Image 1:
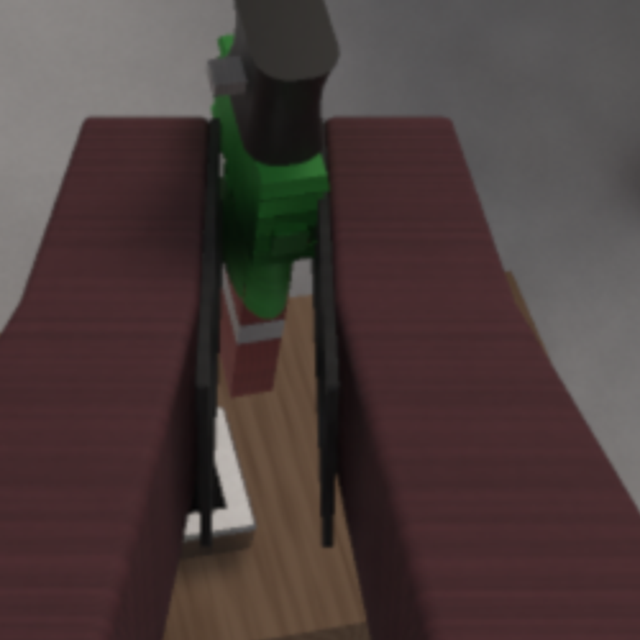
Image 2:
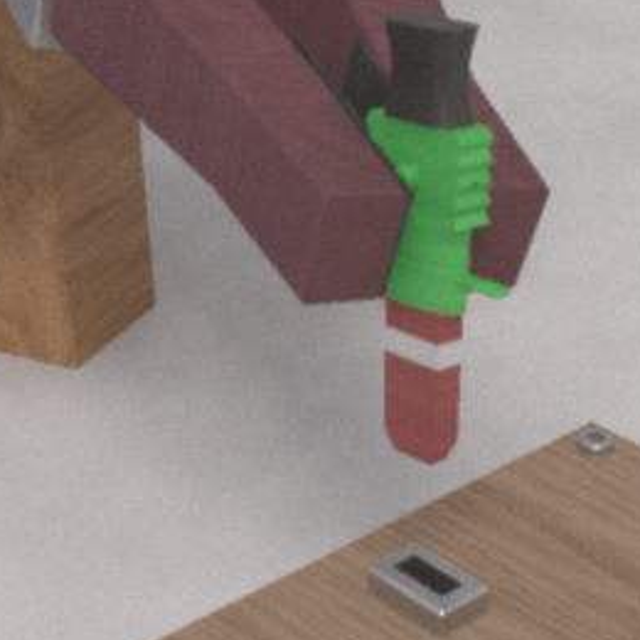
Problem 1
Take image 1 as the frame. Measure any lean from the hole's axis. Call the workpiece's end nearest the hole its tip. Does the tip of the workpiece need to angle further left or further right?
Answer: Further left
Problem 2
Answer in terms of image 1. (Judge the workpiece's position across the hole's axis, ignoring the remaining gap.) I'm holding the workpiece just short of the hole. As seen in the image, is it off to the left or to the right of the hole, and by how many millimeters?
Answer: To the right, 2 mm
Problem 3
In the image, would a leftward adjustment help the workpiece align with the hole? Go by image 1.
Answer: Yes
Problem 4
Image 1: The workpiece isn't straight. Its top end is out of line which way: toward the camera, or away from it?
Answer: toward
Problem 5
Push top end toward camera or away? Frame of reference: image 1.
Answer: away
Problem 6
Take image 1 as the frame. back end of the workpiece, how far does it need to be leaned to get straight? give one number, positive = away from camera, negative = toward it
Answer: +6.9°
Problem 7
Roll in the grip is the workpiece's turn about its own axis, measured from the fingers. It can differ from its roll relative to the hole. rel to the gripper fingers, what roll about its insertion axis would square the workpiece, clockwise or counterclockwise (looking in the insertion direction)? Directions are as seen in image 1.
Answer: clockwise
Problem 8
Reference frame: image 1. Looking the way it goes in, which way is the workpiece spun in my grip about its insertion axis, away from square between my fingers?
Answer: Counterclockwise
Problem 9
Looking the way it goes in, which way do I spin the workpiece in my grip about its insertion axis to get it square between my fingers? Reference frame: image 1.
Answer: Clockwise
